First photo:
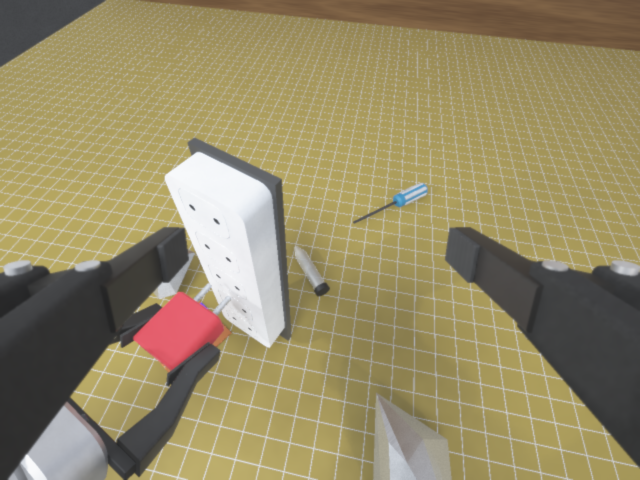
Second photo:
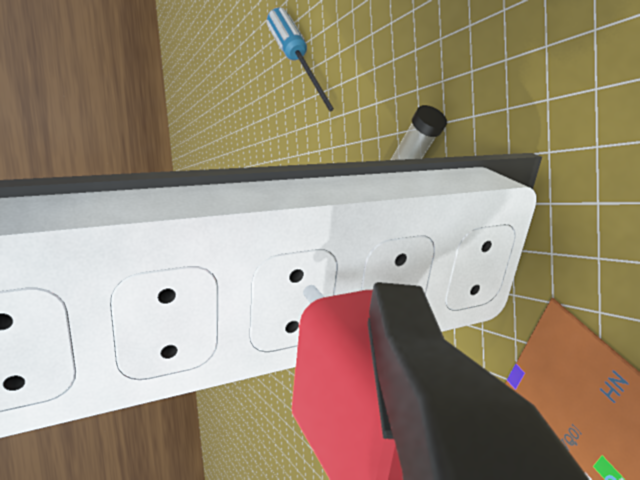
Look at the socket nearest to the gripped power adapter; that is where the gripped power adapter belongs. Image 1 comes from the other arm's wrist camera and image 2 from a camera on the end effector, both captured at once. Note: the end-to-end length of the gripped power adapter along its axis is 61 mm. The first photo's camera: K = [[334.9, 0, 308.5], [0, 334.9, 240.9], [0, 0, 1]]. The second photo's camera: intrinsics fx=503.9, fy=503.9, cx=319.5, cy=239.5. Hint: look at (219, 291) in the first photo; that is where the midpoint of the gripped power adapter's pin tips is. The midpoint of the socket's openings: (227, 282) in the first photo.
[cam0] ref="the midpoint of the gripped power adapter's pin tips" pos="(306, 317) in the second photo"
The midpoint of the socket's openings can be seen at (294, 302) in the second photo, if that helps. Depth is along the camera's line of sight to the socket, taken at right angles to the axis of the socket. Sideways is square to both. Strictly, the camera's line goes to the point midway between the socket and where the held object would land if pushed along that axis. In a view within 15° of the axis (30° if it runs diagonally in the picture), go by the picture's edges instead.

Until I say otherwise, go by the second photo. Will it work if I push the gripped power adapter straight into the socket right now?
Yes. It's lined up and straight, so slide it straight in.
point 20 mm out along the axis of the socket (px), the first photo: (209, 302)
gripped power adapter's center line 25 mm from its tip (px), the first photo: (196, 317)
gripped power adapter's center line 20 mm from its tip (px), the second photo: (337, 357)
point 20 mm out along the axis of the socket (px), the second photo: (322, 338)
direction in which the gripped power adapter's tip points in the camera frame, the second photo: [-0.44, -0.42, 0.80]
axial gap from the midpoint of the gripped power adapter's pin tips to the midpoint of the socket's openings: 0.9 cm
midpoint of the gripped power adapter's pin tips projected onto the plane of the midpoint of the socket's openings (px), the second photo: (294, 301)
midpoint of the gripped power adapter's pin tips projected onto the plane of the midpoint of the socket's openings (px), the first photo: (227, 282)
